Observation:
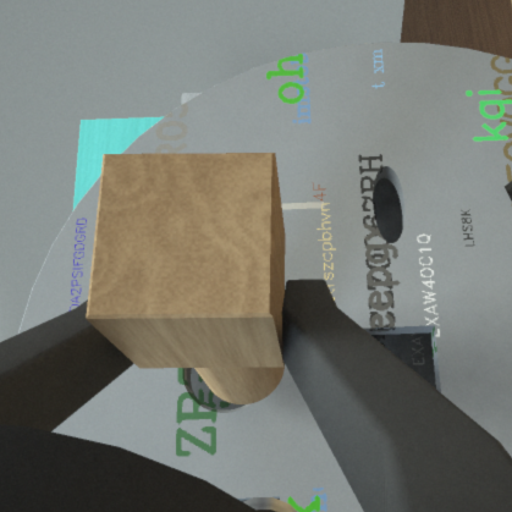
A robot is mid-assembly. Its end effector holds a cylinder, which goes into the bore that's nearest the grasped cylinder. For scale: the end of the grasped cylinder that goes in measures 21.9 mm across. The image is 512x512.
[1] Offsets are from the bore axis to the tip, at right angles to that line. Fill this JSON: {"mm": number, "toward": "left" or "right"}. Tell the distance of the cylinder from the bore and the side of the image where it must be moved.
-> {"mm": 6.0, "toward": "left"}
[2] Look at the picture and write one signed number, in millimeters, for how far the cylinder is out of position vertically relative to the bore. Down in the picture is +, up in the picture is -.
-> +0.8 mm
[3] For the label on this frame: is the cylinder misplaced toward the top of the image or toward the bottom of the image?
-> Bottom
